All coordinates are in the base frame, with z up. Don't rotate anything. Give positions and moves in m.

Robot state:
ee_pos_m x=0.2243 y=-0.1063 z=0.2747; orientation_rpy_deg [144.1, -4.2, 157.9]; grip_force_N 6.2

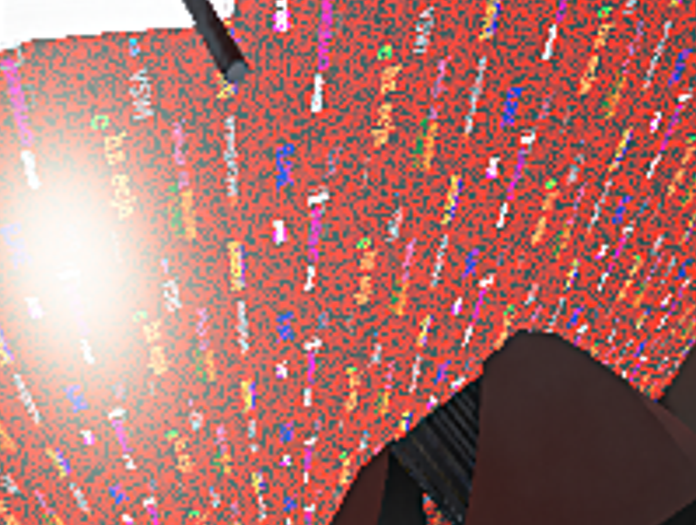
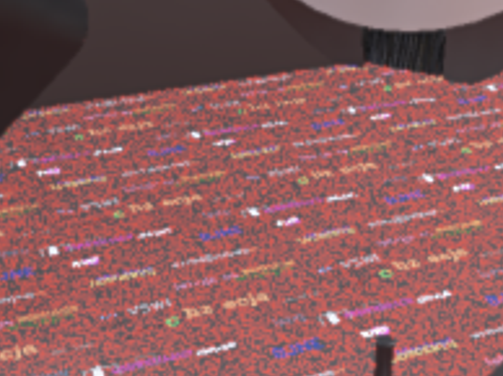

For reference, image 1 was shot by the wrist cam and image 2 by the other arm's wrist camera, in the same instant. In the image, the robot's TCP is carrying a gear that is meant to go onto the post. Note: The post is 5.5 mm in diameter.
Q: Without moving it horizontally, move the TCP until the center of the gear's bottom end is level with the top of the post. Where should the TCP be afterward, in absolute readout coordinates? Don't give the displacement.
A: x=0.2243 y=-0.1063 z=0.1963

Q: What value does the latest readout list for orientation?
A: [144.1, -4.2, 157.9]

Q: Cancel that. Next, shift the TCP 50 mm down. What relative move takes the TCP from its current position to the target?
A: x=0.0000 y=0.0000 z=-0.0500
